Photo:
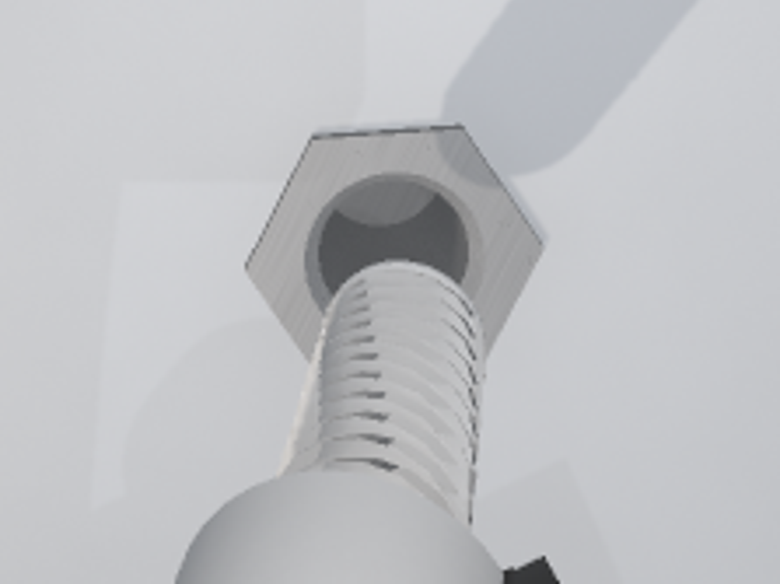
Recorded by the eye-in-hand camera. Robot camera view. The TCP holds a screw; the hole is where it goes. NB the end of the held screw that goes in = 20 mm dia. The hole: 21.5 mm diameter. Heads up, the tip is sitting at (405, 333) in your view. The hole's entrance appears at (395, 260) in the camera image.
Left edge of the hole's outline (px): (319, 272)
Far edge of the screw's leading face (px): (415, 403)
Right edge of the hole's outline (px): (470, 248)
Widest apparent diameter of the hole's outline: 152 px
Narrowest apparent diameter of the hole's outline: 146 px
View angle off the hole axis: 28°
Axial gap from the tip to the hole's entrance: 22.8 mm
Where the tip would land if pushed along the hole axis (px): (391, 239)
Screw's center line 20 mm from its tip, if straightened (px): (421, 442)

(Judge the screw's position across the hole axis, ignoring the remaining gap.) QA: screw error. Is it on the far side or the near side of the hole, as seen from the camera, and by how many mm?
Near side, 3.0 mm

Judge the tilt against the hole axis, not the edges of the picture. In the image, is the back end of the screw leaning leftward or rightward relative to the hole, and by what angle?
Leftward, 11°

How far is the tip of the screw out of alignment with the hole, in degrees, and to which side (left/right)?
11 degrees, right
